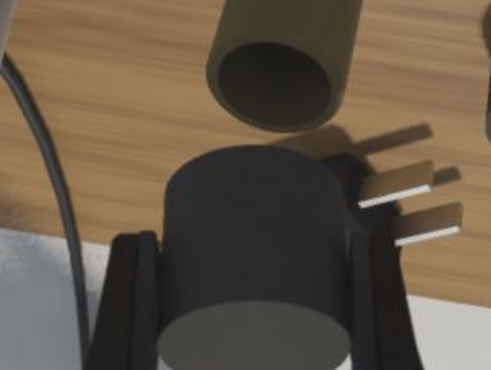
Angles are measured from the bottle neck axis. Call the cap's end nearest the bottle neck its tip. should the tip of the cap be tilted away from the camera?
yes
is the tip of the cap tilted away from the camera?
no
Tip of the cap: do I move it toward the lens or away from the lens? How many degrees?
Away from the lens, 2°
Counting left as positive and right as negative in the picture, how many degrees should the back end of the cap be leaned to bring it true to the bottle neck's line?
11°
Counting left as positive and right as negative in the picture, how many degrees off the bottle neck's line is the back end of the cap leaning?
-11°
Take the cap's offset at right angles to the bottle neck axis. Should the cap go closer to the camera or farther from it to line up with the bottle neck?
Closer
